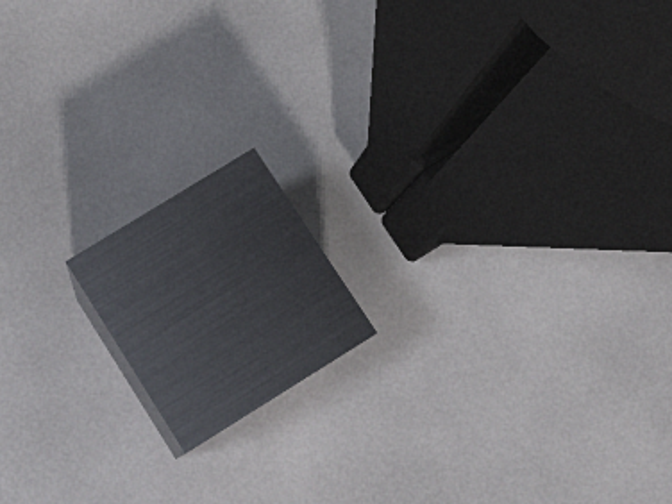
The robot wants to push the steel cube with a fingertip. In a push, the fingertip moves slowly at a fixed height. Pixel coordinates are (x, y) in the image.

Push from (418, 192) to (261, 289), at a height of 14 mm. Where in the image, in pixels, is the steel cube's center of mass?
(211, 315)

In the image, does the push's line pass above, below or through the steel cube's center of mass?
Through it

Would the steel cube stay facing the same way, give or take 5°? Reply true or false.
true
